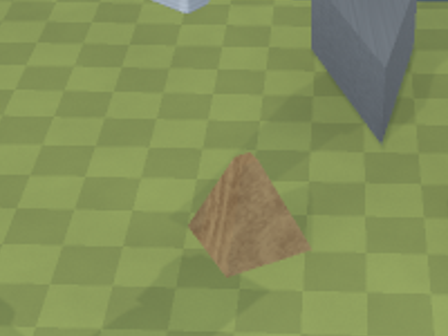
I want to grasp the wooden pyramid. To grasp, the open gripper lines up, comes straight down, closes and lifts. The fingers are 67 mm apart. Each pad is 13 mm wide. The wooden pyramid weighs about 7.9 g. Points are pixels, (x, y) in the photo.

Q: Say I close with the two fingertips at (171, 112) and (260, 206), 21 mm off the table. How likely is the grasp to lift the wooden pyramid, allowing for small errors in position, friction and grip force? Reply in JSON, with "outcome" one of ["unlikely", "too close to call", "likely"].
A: {"outcome": "likely"}
